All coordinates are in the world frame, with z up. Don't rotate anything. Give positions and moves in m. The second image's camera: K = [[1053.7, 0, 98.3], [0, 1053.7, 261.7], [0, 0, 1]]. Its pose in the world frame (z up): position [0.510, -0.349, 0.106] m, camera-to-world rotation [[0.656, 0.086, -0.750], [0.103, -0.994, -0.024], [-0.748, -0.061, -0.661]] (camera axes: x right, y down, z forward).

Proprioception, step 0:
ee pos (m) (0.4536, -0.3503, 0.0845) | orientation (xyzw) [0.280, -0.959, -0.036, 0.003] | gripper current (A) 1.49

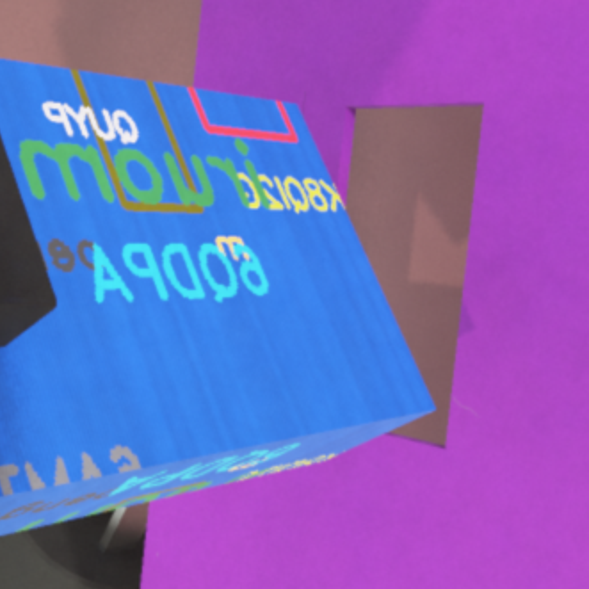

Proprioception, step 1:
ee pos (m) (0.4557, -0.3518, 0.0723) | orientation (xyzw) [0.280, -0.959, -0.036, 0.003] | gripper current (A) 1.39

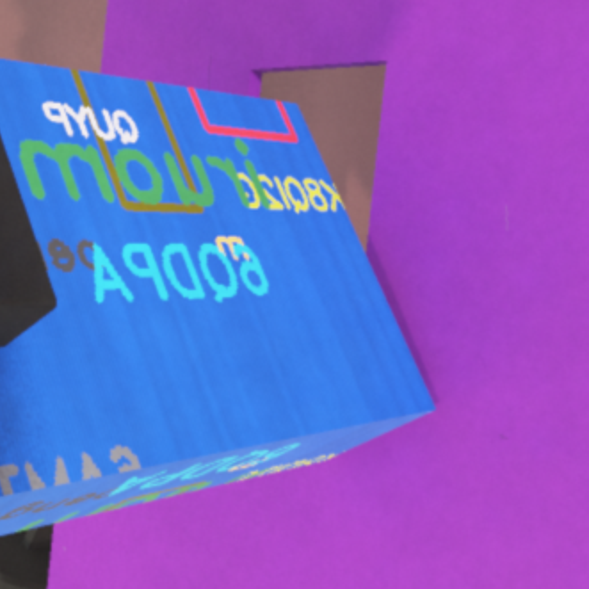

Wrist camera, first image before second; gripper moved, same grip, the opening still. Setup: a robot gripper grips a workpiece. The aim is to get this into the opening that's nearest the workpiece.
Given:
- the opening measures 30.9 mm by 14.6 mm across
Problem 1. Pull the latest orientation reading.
[0.280, -0.959, -0.036, 0.003]

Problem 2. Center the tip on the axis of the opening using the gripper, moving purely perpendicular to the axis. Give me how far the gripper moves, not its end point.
(-0.0035, 0.0031, 0.0000)

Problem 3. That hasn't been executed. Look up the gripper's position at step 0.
(0.4536, -0.3503, 0.0845)
